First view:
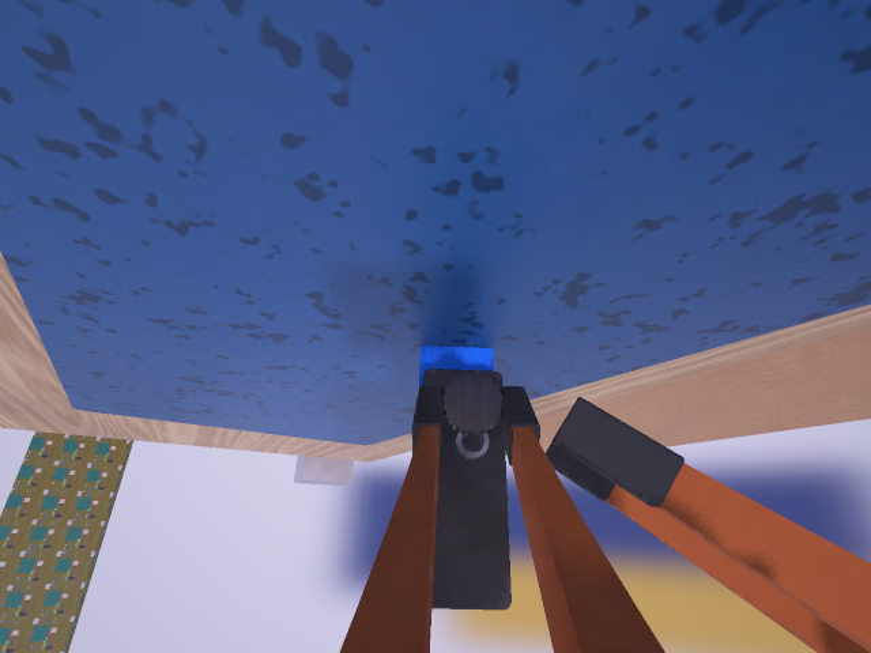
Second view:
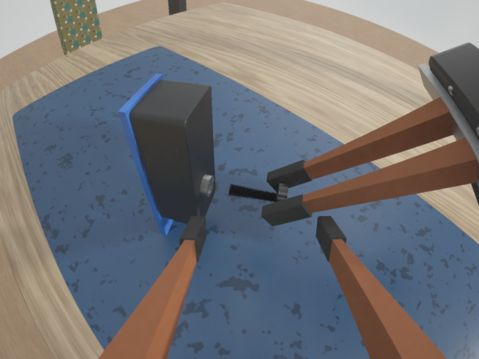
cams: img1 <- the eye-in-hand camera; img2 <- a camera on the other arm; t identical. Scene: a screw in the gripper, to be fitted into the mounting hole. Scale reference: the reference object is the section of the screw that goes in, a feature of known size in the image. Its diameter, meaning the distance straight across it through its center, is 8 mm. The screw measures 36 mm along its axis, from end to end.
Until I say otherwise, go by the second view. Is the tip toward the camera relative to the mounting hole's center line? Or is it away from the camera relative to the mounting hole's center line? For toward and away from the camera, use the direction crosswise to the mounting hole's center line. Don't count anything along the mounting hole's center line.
away
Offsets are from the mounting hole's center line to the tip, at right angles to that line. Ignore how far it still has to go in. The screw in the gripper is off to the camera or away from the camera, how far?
Away from the camera, 5.3 mm.
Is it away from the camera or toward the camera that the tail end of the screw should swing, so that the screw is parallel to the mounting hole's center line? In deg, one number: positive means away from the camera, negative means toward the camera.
-2
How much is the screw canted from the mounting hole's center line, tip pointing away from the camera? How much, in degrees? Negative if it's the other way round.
-2
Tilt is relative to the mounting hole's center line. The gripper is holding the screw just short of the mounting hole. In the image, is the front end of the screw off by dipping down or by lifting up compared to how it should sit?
down
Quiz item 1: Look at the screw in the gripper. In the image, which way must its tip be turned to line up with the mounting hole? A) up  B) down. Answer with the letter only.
A
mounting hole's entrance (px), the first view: [473, 440]
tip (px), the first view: [466, 425]
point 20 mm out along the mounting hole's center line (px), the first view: [480, 431]
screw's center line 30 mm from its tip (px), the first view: [471, 406]
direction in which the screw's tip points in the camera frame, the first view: [0.01, 0.42, 0.91]
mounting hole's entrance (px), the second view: [210, 186]
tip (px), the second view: [229, 189]
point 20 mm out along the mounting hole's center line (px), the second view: [241, 193]
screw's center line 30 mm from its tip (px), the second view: [276, 197]
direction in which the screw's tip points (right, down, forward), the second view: [-0.98, -0.17, 0.10]
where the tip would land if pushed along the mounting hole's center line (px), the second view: [212, 185]
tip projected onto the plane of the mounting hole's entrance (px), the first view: [463, 431]
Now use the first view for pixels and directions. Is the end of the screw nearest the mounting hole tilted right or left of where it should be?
right
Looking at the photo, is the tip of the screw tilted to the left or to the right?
To the right.
